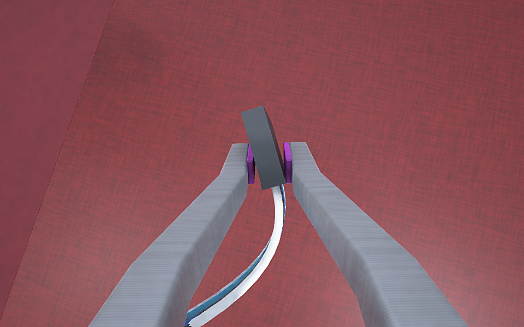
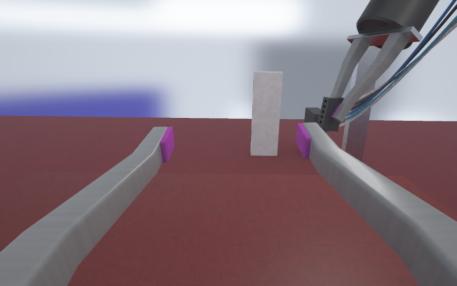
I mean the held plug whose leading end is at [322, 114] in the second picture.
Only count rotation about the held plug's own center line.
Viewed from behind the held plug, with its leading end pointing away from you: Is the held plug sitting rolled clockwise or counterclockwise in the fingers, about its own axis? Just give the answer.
Counterclockwise
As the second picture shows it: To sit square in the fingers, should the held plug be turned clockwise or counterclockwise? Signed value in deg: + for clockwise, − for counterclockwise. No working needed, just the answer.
-5
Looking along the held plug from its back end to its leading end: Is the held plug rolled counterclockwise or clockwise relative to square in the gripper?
Counterclockwise
